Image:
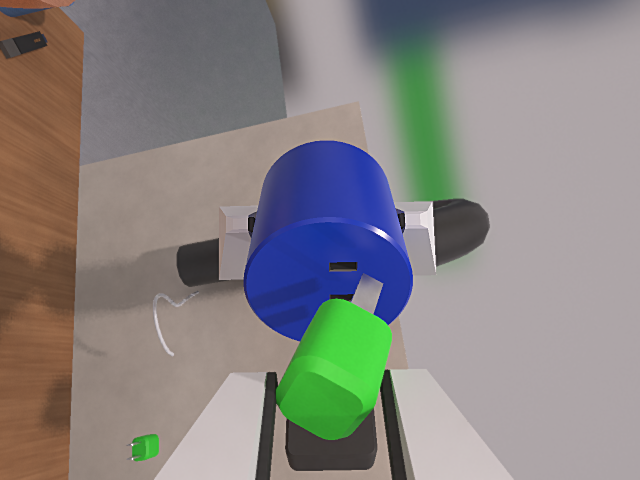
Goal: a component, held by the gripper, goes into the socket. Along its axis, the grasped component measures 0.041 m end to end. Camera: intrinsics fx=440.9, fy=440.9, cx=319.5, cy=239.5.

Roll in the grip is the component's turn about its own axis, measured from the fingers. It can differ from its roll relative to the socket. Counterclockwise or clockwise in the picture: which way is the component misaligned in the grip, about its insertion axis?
clockwise

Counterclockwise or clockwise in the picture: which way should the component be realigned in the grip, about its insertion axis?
counterclockwise

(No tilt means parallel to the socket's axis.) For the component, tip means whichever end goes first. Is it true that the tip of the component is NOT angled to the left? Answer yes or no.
yes

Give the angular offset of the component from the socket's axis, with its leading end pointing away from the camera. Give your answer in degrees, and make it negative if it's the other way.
7

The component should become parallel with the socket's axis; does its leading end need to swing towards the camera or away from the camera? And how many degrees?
7 deg towards

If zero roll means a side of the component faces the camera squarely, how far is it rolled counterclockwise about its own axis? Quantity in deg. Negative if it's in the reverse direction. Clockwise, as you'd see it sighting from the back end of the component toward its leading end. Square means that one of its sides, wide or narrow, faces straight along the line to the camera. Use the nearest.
-9

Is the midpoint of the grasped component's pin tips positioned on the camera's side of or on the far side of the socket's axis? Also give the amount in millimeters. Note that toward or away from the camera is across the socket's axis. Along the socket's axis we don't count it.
0.9 mm to the camera's side

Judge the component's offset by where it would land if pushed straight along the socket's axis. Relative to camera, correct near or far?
Far

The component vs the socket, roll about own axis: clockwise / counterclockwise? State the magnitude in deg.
23 deg clockwise
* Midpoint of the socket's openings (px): (343, 283)
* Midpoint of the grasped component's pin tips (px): (362, 294)
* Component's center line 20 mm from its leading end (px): (344, 341)
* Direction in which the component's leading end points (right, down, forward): [0.31, -0.49, 0.81]
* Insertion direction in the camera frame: [0.00, -0.58, 0.81]
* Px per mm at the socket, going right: 3.3
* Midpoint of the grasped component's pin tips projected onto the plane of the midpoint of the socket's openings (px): (361, 279)
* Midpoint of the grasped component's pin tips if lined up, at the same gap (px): (344, 298)
